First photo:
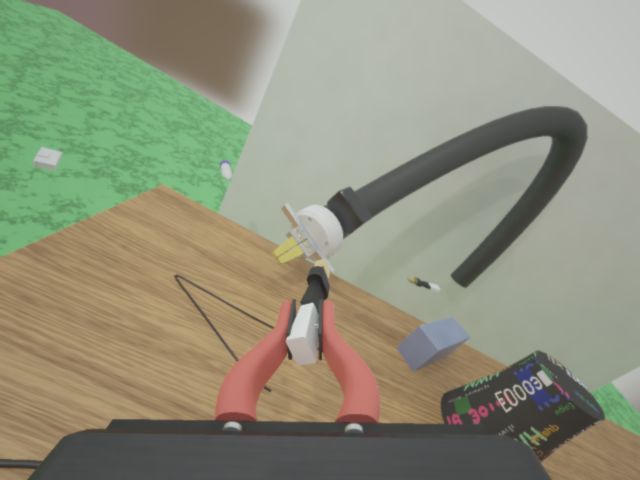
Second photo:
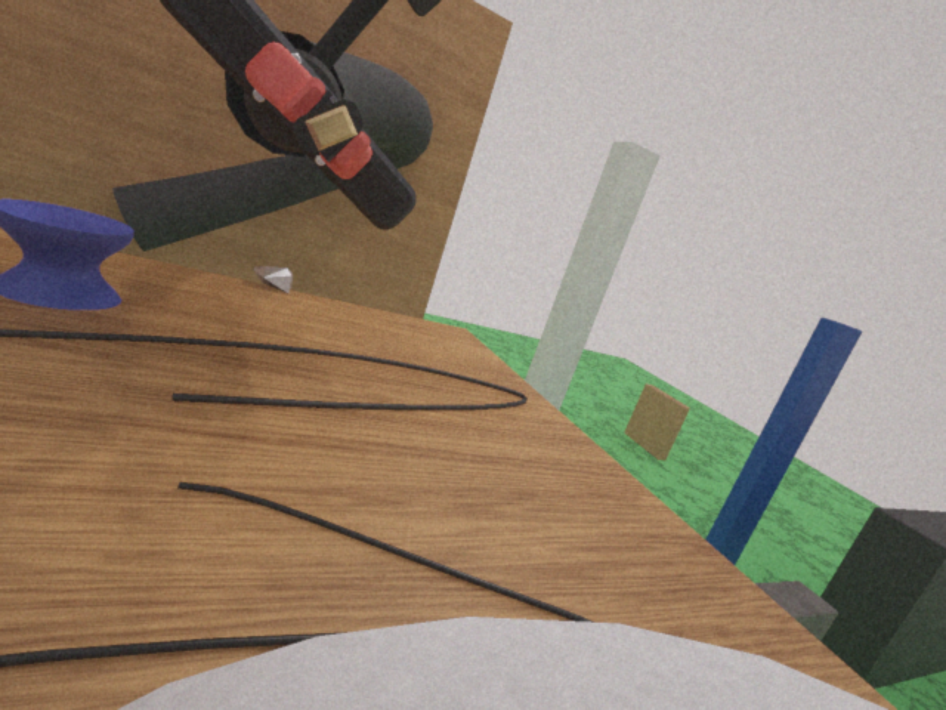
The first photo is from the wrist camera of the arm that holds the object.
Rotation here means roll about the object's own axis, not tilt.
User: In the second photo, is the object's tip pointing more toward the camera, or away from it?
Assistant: toward
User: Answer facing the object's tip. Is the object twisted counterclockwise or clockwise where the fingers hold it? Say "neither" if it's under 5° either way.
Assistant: clockwise
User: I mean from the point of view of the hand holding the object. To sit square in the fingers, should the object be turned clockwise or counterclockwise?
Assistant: clockwise
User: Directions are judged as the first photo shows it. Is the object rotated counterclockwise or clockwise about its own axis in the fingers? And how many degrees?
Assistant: counterclockwise, 20°
